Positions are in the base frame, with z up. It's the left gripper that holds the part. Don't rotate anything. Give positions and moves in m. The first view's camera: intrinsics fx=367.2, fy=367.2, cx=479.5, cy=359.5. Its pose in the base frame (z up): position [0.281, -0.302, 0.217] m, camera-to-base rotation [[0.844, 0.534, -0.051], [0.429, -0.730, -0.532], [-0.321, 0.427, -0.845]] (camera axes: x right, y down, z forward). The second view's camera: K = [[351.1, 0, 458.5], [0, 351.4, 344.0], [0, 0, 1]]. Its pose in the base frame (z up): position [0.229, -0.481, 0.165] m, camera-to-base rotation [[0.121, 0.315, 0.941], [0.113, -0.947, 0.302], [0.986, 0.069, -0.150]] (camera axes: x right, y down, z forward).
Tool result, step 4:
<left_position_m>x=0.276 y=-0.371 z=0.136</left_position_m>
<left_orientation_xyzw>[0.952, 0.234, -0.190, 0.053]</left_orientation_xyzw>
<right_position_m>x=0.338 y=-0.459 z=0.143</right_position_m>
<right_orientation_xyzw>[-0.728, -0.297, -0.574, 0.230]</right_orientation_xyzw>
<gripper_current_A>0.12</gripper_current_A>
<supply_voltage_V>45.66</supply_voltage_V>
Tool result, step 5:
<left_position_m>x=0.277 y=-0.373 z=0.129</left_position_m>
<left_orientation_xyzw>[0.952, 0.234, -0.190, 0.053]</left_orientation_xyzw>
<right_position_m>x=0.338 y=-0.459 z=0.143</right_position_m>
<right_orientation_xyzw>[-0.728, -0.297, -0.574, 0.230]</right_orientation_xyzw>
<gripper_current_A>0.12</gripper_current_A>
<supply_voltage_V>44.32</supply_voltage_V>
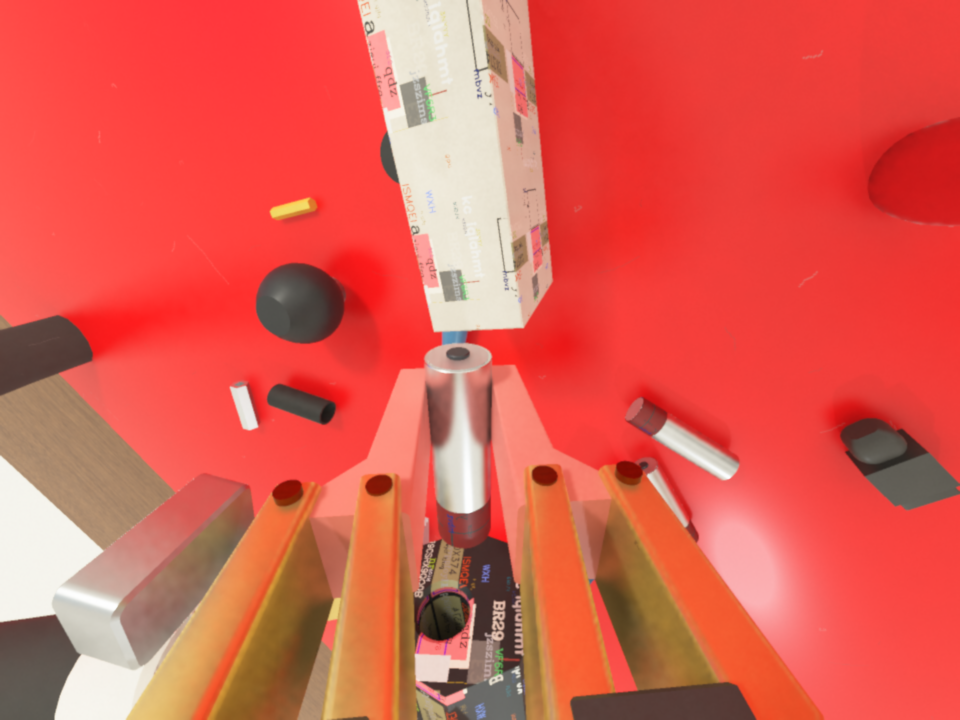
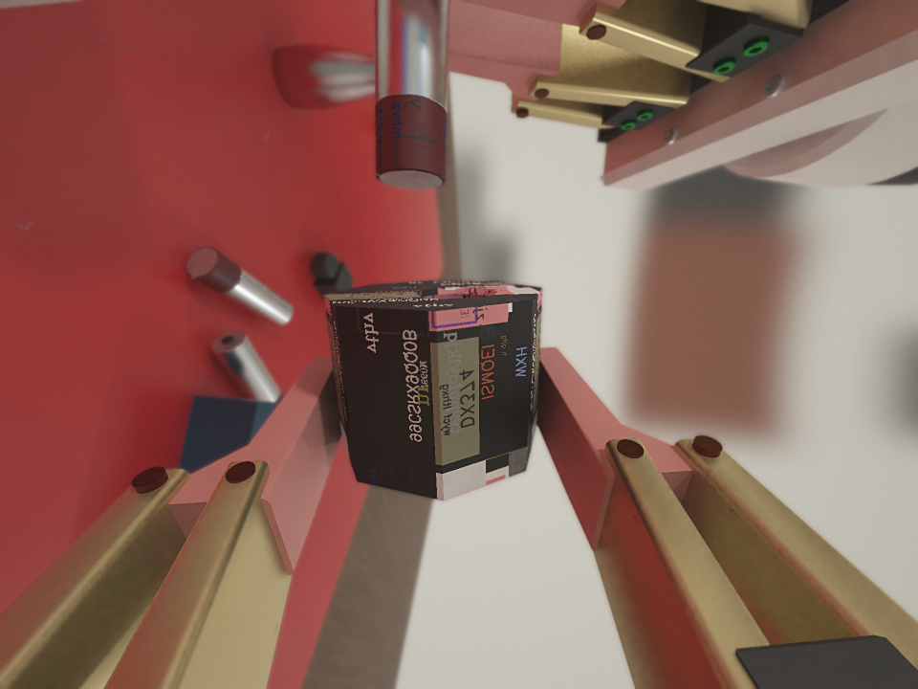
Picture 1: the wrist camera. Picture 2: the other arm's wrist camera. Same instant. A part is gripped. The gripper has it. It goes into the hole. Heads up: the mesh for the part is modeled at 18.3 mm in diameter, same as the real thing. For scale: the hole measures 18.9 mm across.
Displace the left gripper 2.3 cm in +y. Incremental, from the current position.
x=0.000 y=0.023 z=0.000

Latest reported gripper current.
0.12 A
